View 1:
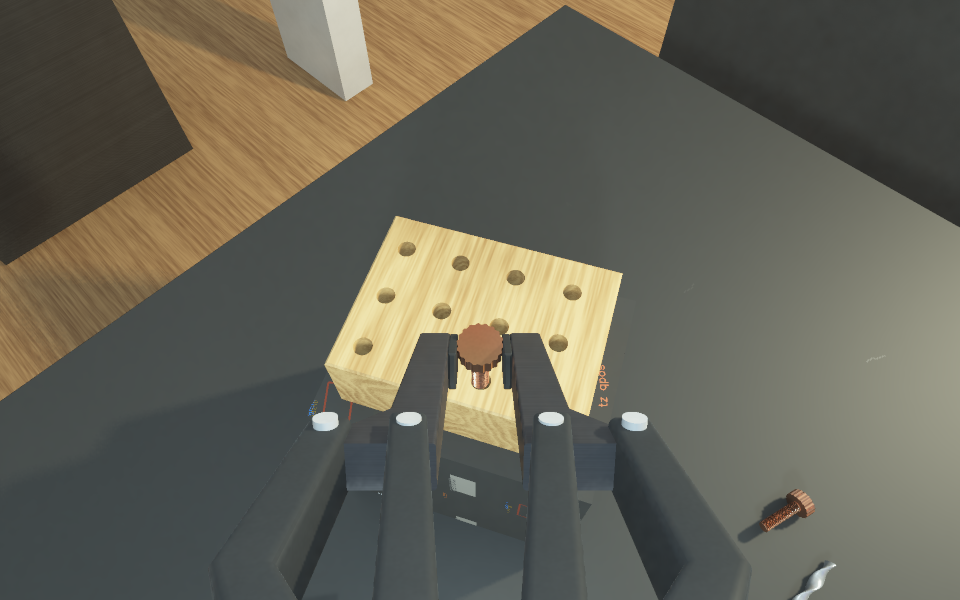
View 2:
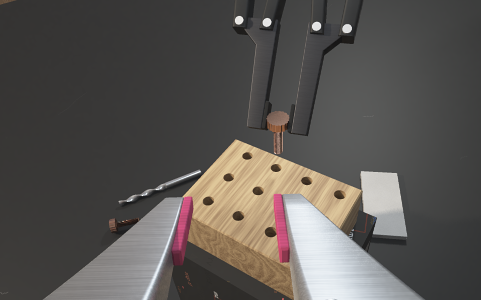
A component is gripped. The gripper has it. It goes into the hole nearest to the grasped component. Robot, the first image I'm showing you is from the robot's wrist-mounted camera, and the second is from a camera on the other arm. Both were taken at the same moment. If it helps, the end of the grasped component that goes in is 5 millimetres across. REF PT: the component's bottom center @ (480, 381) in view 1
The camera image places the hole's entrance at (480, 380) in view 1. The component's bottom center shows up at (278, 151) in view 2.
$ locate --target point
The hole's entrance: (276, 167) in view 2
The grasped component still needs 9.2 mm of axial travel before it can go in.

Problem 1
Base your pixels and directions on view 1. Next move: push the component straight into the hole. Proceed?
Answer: Not yet. Shift the component 4.2 mm away from the camera. Then guide it straight in.
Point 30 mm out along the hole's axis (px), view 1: (481, 334)
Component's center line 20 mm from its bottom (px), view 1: (480, 351)
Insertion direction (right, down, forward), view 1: [0.00, 0.51, 0.86]
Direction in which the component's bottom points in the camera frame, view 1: [0.00, 0.50, 0.86]
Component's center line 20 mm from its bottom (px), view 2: (278, 124)
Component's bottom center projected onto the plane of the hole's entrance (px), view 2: (278, 162)
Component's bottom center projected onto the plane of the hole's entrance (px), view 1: (480, 393)
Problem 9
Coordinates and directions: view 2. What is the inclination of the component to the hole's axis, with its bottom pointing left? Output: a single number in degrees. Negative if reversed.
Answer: 0
